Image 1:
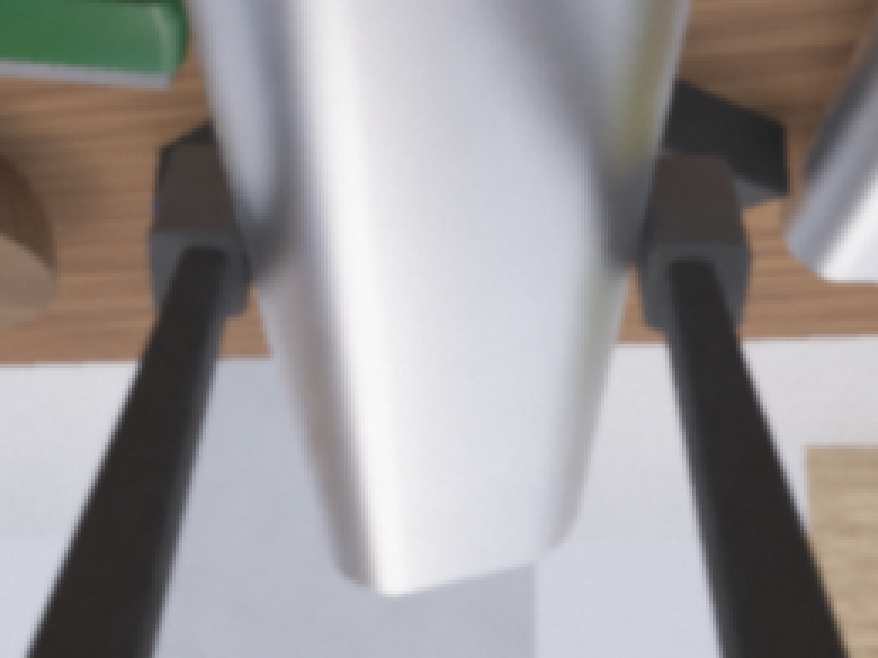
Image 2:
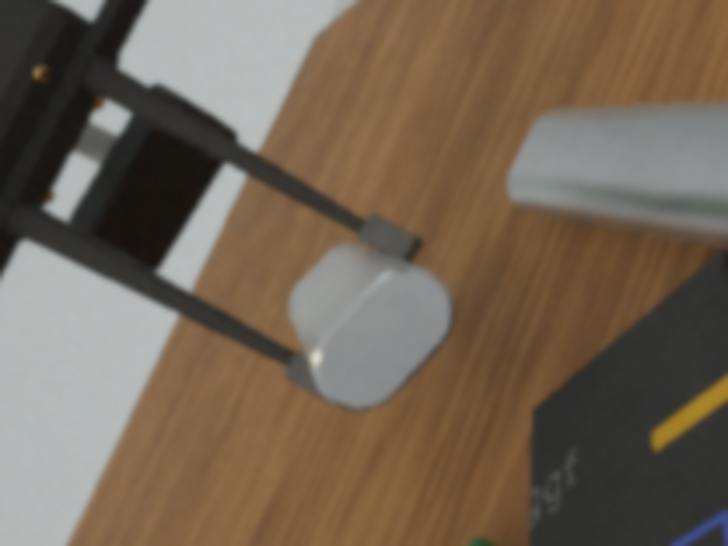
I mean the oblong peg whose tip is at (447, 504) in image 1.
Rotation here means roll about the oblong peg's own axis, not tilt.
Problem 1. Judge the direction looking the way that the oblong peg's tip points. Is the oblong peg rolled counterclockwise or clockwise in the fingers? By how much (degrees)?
15 degrees counterclockwise
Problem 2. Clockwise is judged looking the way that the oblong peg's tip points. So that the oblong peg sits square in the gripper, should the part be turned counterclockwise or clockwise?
Clockwise
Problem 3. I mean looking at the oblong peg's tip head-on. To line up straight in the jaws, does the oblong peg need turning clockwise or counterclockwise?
Counterclockwise
